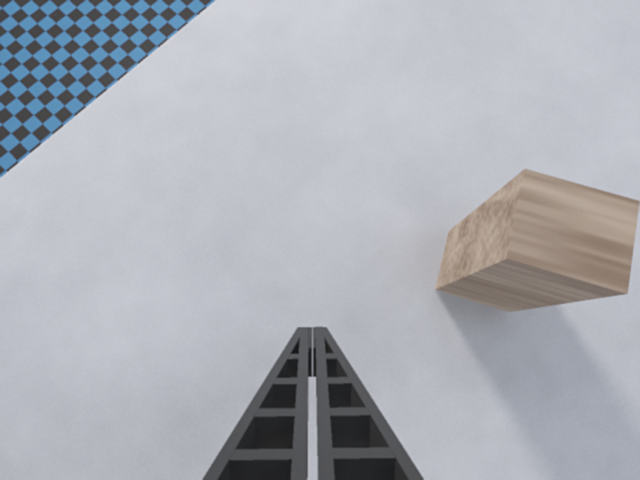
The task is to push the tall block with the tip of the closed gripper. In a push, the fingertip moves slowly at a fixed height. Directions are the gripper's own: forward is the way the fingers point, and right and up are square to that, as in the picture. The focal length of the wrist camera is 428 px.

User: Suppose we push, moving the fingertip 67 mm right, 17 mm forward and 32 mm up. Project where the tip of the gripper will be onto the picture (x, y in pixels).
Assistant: [481, 242]

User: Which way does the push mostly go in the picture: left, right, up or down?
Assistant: right

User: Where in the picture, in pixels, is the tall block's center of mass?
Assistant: [515, 254]

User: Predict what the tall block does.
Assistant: It slides, and turns clockwise by about 15° (seen from above).
